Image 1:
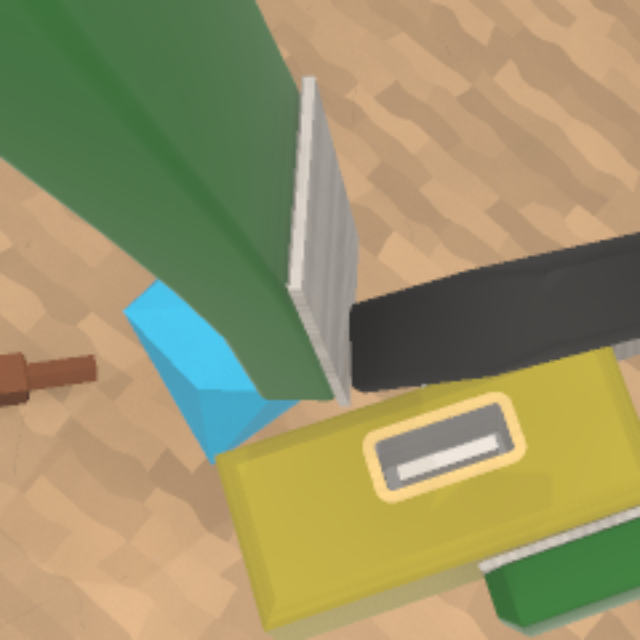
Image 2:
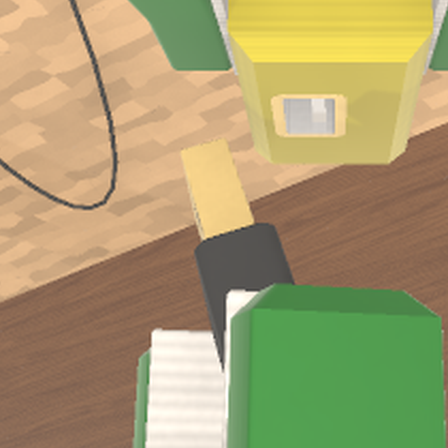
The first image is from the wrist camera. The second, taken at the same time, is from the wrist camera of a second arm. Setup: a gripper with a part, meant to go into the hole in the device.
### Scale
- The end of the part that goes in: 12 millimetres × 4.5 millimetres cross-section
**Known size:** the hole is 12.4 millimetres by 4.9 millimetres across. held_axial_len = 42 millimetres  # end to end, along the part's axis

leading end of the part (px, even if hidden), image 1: [391, 339]
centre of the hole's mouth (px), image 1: [444, 446]
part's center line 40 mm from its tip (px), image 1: [610, 292]
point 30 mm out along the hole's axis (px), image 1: [428, 357]
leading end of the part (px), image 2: [209, 178]
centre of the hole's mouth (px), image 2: [309, 116]
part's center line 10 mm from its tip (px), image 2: [236, 264]
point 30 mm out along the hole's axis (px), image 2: [307, 446]
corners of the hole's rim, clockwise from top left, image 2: [282, 97], [335, 97], [334, 133], [286, 133]
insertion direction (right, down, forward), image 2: [0.00, -0.93, 0.38]
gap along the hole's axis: 5.7 mm
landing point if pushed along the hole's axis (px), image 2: [212, 121]
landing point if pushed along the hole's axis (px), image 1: [396, 356]
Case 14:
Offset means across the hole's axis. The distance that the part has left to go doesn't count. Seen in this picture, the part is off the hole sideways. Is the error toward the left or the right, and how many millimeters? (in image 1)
Toward the left, 4.7 mm
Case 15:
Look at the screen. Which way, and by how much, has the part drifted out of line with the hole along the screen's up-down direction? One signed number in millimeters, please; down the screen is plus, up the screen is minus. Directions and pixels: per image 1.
-8.7 mm
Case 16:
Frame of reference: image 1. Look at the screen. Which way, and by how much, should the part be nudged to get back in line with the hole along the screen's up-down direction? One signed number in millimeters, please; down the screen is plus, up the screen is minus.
+8.7 mm
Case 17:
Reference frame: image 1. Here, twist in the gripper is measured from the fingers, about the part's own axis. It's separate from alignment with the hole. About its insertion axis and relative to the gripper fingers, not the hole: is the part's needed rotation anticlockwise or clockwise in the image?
clockwise
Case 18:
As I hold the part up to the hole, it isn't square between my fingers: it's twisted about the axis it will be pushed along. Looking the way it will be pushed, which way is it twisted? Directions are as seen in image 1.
Counterclockwise
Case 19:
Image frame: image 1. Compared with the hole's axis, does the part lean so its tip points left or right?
left
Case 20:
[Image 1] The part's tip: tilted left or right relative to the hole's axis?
left
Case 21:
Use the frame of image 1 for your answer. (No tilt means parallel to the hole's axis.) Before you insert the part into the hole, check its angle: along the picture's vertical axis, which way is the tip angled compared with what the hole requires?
Up
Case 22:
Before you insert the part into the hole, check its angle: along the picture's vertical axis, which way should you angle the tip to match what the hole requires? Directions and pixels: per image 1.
Down
